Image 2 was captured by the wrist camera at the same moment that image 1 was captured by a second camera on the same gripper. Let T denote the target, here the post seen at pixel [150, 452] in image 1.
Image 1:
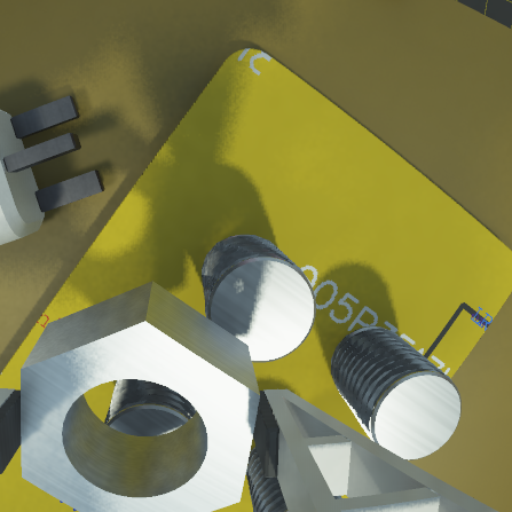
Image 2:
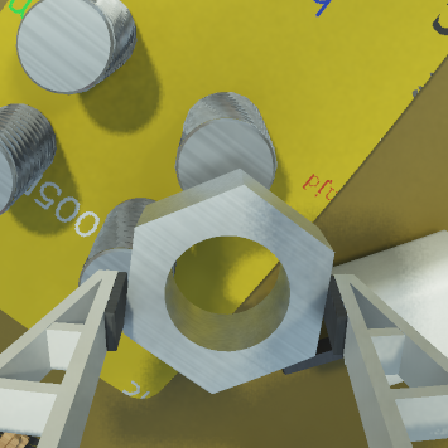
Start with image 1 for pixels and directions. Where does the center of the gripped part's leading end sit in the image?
(142, 385)
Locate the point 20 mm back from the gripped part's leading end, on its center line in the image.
(134, 441)
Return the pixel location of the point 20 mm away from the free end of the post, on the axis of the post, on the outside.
(144, 499)
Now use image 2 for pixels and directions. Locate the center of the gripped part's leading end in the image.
(225, 264)
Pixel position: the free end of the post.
(225, 167)
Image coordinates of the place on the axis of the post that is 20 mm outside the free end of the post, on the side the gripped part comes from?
(226, 194)
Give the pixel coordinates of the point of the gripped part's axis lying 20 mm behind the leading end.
(227, 294)
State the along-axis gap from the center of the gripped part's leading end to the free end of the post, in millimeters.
9 mm
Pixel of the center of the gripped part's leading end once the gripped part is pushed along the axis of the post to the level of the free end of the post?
(225, 248)
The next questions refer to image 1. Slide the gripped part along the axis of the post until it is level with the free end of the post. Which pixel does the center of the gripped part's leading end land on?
(145, 369)
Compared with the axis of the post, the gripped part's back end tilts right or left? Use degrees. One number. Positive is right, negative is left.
1
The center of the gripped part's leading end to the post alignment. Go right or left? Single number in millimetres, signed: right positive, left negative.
4
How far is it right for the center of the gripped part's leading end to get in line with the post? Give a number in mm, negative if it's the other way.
4
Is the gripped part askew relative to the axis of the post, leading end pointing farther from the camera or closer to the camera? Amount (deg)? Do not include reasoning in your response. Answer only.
Closer, 6°
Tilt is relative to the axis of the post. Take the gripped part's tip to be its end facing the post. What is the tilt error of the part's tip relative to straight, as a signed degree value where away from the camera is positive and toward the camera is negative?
-6°
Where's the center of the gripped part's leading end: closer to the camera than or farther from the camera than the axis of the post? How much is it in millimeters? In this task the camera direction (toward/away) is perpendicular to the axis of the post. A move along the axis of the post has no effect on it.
Closer, 20 mm
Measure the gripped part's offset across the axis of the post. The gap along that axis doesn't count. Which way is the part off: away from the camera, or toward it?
toward
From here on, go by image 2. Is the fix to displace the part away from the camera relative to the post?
No
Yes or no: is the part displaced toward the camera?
No
